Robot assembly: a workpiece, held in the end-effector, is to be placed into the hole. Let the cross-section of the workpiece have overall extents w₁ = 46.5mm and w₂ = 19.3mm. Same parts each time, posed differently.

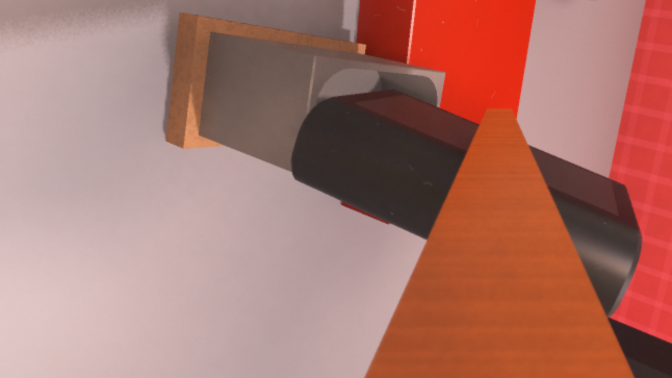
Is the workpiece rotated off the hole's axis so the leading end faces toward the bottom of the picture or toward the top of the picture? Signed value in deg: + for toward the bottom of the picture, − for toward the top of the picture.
-7

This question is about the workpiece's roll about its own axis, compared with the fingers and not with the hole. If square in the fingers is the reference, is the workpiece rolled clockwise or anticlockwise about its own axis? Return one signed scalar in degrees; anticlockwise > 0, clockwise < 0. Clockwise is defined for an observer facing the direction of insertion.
-21

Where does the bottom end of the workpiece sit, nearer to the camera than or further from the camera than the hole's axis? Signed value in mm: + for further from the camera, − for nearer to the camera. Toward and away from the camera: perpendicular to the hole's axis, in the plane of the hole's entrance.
-23

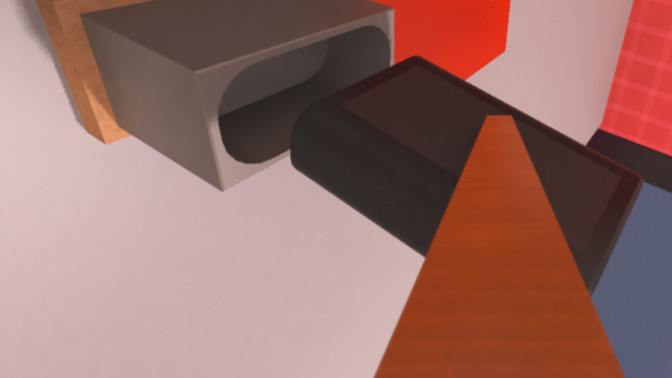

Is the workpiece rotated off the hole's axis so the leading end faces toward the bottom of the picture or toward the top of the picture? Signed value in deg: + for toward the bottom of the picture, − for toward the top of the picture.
-6

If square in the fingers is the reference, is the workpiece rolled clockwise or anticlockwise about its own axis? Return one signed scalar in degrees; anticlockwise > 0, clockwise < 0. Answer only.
0

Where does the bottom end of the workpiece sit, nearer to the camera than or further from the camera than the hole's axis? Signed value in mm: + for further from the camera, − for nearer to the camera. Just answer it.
5

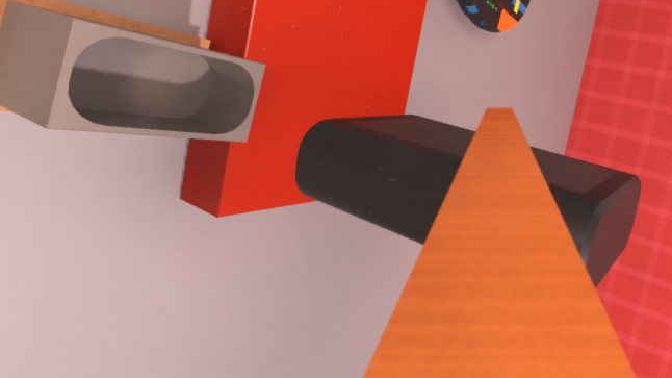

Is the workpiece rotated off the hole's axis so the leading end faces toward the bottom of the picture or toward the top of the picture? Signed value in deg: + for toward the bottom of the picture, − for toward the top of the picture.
0

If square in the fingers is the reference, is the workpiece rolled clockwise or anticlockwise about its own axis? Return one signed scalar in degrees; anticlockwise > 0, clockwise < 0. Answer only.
-21

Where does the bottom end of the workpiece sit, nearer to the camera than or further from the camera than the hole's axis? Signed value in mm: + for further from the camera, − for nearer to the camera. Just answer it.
11

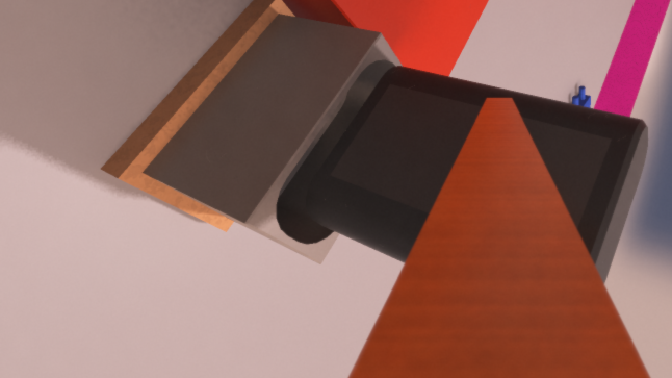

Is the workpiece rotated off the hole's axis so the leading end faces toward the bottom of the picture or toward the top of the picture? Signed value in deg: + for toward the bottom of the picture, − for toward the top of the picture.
0

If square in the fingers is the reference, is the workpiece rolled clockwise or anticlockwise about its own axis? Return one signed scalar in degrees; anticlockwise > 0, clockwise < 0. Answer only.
32

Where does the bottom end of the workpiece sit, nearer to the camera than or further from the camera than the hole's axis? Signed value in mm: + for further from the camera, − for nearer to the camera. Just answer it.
1
